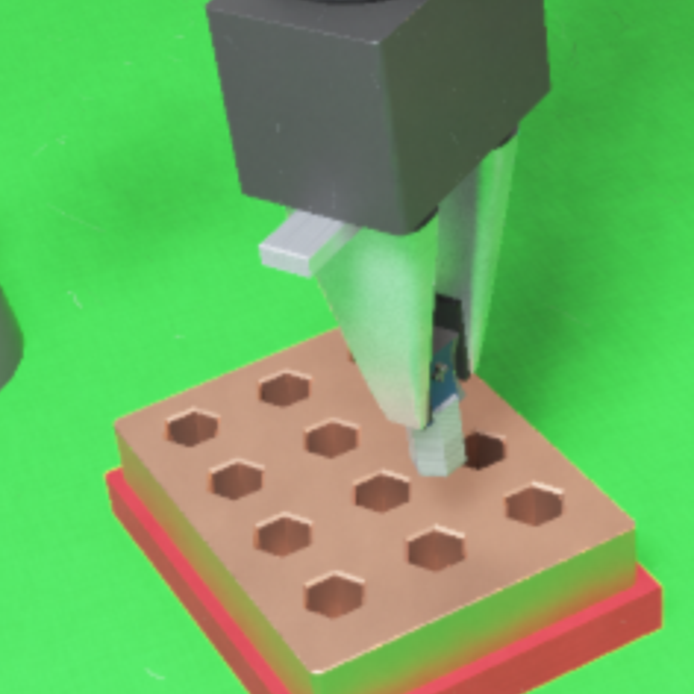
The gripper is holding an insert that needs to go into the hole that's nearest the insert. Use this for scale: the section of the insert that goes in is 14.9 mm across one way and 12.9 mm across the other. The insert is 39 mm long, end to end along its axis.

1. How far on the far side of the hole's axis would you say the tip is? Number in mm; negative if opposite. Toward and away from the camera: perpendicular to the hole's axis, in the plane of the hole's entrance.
7.3

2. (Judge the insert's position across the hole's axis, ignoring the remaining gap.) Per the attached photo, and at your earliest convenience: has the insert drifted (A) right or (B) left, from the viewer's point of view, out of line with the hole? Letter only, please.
A

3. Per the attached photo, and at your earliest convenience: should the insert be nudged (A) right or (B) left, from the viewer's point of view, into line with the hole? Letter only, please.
B

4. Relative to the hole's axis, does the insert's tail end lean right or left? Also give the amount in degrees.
2° left

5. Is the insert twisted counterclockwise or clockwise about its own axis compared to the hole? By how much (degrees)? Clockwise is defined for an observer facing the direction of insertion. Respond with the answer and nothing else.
17° counterclockwise

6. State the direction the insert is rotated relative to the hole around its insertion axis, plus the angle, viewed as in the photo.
counterclockwise, 17°
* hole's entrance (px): [435, 548]
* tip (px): [438, 460]
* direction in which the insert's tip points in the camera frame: [0.18, 0.76, 0.62]
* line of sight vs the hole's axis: 48°
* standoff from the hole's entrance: 24.4 mm
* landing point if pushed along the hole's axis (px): [444, 529]
